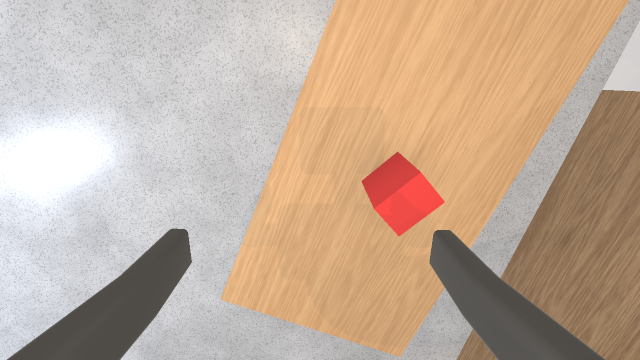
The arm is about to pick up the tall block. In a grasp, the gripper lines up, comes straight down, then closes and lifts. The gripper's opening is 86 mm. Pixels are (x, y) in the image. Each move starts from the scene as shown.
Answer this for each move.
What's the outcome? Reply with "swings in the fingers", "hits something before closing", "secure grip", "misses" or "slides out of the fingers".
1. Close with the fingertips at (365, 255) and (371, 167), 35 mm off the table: slides out of the fingers
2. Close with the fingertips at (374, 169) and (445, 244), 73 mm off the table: misses
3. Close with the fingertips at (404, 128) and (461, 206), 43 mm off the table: misses
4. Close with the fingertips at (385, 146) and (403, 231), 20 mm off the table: secure grip
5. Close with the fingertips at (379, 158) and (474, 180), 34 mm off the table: slides out of the fingers
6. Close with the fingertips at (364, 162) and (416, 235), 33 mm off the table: secure grip
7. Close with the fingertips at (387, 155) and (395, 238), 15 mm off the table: secure grip
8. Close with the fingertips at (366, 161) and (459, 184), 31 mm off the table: slides out of the fingers
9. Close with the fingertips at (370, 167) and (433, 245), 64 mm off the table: secure grip
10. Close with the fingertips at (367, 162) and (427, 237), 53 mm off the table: secure grip
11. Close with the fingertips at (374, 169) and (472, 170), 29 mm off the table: slides out of the fingers
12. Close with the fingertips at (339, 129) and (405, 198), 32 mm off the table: hits something before closing
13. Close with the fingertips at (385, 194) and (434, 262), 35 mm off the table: hits something before closing
